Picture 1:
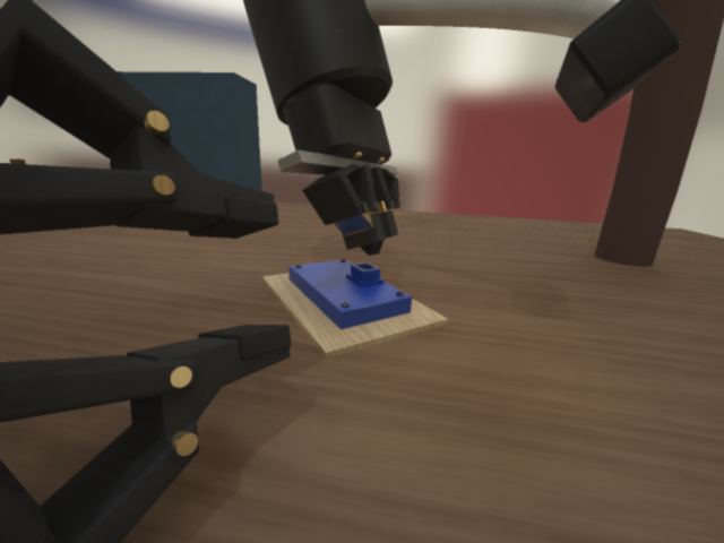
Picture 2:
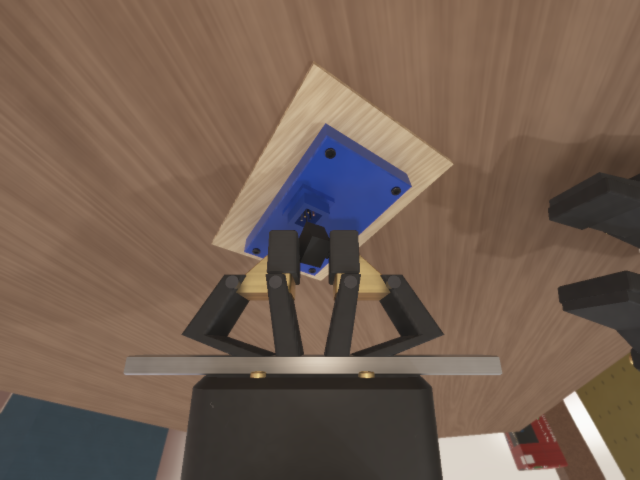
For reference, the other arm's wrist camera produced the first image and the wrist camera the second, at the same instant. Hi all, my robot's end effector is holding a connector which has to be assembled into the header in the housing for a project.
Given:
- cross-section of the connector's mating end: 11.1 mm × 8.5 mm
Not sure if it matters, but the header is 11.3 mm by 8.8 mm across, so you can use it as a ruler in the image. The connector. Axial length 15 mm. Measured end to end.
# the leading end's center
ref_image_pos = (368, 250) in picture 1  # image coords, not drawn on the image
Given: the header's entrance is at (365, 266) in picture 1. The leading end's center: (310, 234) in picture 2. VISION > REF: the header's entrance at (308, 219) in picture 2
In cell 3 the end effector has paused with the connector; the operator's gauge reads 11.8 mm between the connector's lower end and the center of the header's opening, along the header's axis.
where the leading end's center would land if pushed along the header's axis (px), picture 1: (368, 267)
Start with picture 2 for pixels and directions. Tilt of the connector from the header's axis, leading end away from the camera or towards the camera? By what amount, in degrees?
away, 19 degrees
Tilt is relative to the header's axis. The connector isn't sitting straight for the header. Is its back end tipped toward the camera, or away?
Toward
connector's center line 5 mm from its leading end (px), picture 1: (371, 244)
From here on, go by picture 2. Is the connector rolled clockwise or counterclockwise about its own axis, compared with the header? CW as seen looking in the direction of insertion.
counterclockwise
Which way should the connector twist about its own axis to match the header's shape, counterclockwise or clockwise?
clockwise
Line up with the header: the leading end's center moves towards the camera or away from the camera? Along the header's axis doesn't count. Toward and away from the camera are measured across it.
away
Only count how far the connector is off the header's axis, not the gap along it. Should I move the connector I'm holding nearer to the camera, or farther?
I should move it farther.
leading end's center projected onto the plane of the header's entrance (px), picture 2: (309, 215)
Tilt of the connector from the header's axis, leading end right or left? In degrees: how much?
left, 9 degrees
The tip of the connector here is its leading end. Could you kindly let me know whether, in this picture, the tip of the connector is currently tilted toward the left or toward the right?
The tip is tilted toward the left.
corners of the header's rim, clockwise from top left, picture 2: (306, 208), (322, 215), (309, 229), (294, 223)
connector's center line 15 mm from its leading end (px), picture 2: (316, 252)
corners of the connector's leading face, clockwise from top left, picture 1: (359, 246), (369, 245), (378, 254), (368, 256)
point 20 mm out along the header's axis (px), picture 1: (367, 237)
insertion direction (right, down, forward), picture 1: [-0.04, 0.94, 0.33]
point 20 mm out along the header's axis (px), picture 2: (308, 252)
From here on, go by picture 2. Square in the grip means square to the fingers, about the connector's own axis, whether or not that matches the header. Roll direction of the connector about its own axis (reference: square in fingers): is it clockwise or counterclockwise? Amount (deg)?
clockwise, 24 degrees
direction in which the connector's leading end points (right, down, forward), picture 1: [-0.26, 0.78, 0.57]
